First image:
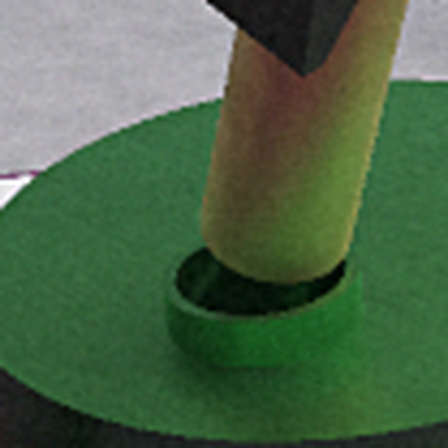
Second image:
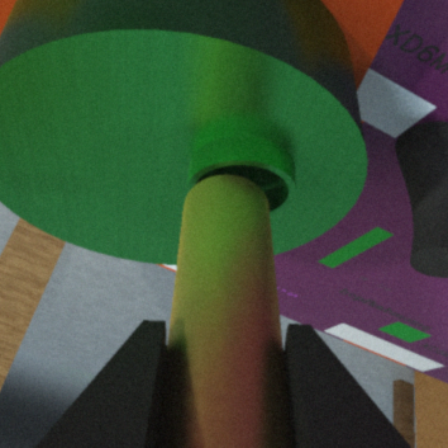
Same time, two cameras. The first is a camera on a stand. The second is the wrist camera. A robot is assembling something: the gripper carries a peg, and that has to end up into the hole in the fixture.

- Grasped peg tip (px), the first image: [272, 239]
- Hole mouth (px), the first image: [260, 272]
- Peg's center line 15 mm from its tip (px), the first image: [290, 157]
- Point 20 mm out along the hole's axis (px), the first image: [247, 138]
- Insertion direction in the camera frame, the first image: [0.12, 0.78, 0.62]
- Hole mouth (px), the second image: [241, 192]
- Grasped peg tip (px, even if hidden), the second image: [226, 204]
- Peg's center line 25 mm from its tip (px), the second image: [225, 281]
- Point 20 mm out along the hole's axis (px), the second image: [239, 269]
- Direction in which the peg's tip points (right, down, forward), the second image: [0.00, -0.53, 0.85]
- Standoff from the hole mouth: 3.0 mm
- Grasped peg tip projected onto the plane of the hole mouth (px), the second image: [226, 194]
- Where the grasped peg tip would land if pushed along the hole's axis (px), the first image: [274, 259]
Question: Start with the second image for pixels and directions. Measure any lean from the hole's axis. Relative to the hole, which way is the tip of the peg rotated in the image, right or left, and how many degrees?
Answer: Left, 2 degrees
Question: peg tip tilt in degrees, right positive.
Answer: -2
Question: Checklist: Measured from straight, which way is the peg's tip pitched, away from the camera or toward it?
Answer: The tip is pitched 20° away from the camera.
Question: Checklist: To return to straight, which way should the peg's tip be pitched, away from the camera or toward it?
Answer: The tip should be pitched 20° toward the camera.
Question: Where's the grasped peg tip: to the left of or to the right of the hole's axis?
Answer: Left
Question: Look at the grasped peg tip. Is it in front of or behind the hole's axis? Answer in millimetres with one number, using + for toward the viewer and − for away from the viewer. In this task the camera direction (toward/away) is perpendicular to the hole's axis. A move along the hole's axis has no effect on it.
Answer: -0.9
